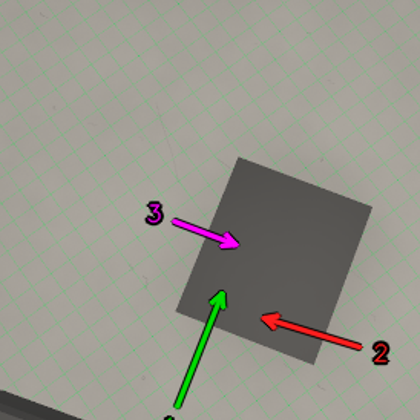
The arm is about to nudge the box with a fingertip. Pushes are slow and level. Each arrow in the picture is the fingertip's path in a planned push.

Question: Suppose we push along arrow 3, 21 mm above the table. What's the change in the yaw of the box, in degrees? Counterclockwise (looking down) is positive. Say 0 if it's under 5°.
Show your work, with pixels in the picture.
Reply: The push goes from (174, 221) to (235, 244).
In the picture, it goes mostly right.
The center of mass is at (275, 261).
The push's line passes through the center of mass.
Pushing right, through the center of mass, slides it with almost no turn.
Answer: 0
